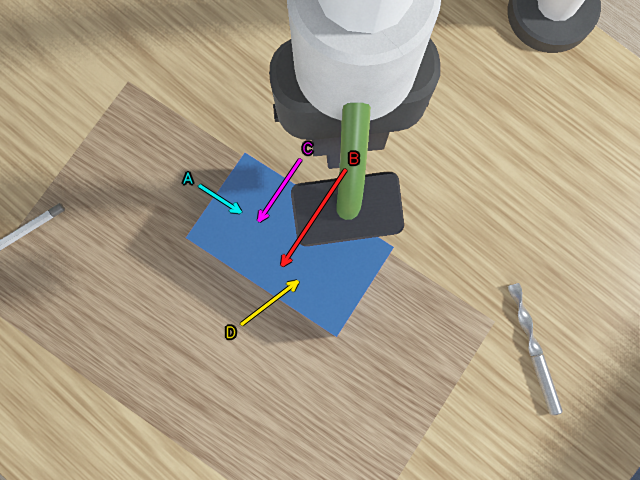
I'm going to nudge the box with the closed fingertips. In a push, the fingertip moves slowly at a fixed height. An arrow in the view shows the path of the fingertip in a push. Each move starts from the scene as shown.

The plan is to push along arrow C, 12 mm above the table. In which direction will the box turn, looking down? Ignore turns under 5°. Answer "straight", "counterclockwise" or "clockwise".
counterclockwise

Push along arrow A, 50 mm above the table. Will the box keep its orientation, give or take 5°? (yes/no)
yes
